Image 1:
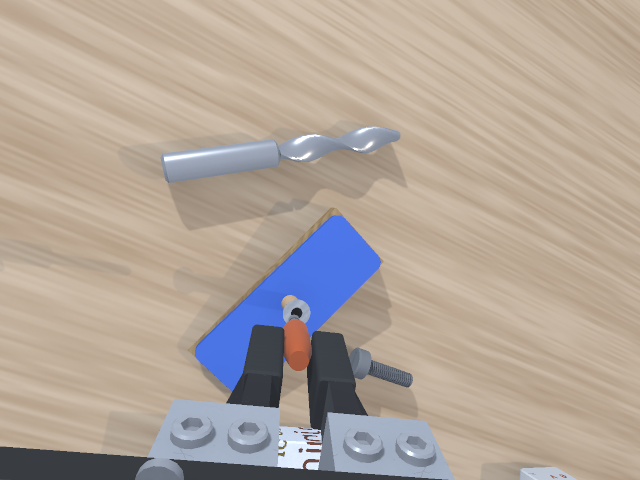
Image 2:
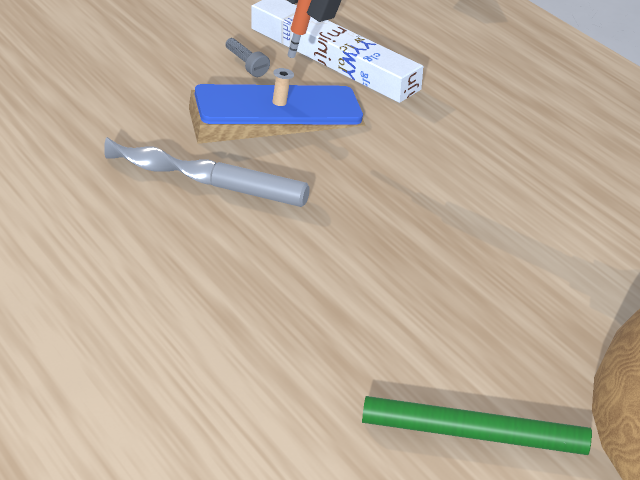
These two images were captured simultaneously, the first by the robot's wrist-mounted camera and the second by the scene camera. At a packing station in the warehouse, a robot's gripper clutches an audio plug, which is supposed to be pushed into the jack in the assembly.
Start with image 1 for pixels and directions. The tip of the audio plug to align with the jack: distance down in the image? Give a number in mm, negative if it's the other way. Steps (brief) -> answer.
Leading end at (293, 319), jack at (296, 313)
Gap along the axis ≈ 10.0 mm
Pushed straight in, it lands at (289, 312)
Its miss has a component of 1.3 px up in the image
Scale that way ≈ 2.94 px/mm
Offset = 1.3 / 2.94 = 0.4 mm
Final answer: +0.4
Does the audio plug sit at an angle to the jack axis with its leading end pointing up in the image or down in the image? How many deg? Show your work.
Leading end at (293, 319)
30 mm back along its center line: (297, 349)
If it were straight, that would be at (313, 351)
The difference has a component of 3.1 px up in the image
At about 4.06 px/mm, that's 3.1 / 4.06 = 0.8 mm
Its tail end leans asin(0.8 / 30) = 2° that way, so its leading end points down in the image
Final answer: Down, 2°
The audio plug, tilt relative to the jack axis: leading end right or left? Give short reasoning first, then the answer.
Leading end at (293, 319)
30 mm back along its center line: (297, 349)
If it were straight, that would be at (313, 351)
The difference has a component of 16.0 px left
At about 4.09 px/mm, that's 16.0 / 4.09 = 3.9 mm
Its tail end leans asin(3.9 / 30) = 7° that way, so its leading end points right
Final answer: Right
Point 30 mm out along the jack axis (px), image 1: (315, 340)
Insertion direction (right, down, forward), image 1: [-0.22, -0.07, 0.97]
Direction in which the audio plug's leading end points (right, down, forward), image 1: [-0.09, -0.04, 0.99]
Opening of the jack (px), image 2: (283, 73)
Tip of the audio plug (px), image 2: (291, 56)
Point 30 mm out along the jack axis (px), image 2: (292, 13)
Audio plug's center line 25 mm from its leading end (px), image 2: (304, 8)
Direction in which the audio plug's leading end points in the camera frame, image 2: [-0.24, 0.71, 0.66]
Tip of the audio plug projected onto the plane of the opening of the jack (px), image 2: (288, 76)
